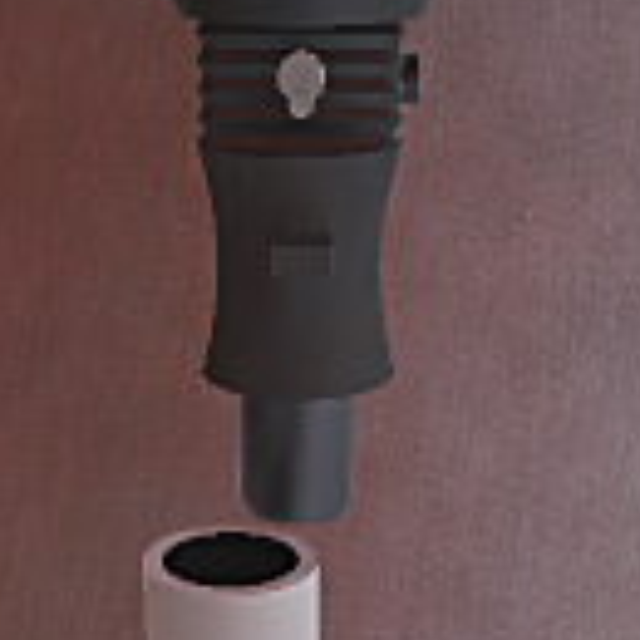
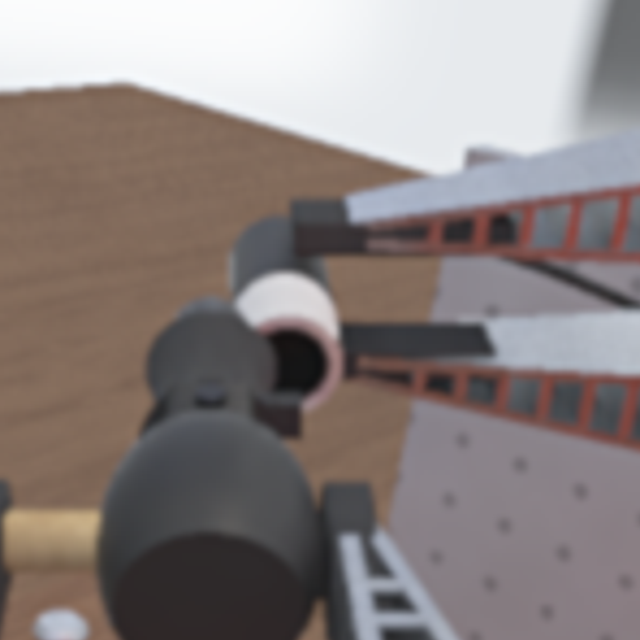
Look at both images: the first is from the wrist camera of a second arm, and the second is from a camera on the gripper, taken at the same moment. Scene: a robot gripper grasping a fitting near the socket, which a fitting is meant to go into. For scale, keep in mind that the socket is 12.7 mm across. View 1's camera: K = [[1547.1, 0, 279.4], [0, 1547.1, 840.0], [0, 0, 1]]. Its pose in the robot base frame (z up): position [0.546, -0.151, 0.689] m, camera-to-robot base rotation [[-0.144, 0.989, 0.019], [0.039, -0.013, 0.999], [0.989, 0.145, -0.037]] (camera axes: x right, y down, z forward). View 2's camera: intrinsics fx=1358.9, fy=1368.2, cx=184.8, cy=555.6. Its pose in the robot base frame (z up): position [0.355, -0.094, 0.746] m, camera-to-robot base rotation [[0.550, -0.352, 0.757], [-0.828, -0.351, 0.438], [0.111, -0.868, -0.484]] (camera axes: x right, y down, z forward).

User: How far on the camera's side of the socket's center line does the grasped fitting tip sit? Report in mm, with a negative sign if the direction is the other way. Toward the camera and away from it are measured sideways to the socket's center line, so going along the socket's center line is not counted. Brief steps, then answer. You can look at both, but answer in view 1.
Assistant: View 1: tip at [297, 506], socket at [230, 559]
View 2: tip at [210, 328], socket at [287, 366]
Let g be the gap along the axis, d the offset away from view 1's camera, and s the offset to the right in view 1
s ≈ 6.4 mm
In view 1 it looks 5.0 mm out along the axis: 0.92 g + 0.4 d - 0.01 s = 5.0
In view 2 it looks -10.5 mm across the axis (right is positive): -0.99 d + 0.12 s = -10.5
Solving: g = 0.6 mm, d = 11.4 mm
=> -11.4
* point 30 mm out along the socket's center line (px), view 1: [223, 214]
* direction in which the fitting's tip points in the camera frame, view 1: [0.00, 0.83, 0.56]
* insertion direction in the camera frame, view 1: [0.00, 0.83, 0.56]
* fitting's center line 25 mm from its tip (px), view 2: [209, 412]
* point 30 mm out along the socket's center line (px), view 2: [297, 473]
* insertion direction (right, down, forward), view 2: [0.02, -0.57, 0.82]
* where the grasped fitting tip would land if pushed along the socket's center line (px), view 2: [210, 326]
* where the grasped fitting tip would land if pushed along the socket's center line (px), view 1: [297, 512]
